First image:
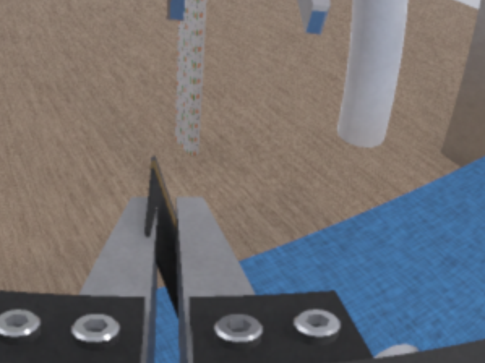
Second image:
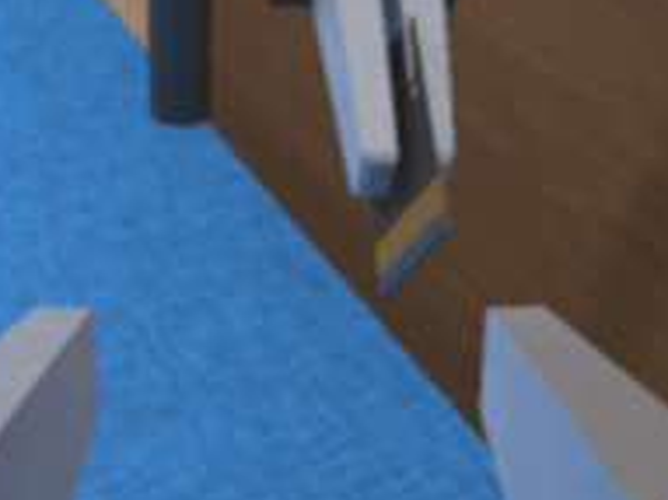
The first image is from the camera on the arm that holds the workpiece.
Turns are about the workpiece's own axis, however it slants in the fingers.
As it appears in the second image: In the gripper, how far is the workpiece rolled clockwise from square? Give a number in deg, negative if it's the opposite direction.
18

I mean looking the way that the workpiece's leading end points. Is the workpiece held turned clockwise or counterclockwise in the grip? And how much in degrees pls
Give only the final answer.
18° counterclockwise

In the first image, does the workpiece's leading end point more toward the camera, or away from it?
away

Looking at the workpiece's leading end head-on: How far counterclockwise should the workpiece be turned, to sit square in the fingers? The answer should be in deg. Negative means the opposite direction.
18

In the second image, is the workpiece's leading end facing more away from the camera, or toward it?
toward
